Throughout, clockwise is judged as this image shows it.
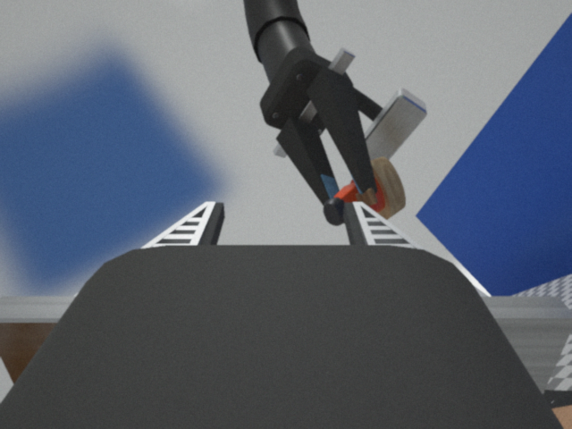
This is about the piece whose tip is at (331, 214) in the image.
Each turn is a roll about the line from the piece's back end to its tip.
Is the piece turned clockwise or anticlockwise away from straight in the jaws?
Clockwise
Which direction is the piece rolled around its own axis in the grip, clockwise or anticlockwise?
Clockwise
